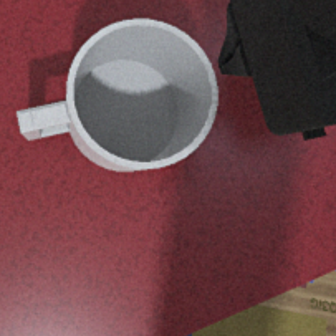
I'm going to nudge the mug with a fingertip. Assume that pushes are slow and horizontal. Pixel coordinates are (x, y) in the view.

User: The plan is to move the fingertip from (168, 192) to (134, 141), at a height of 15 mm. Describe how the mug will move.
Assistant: It slides along with almost no turn.

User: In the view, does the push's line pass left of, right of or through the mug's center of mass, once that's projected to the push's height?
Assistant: Through it

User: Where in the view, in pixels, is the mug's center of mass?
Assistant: (121, 107)
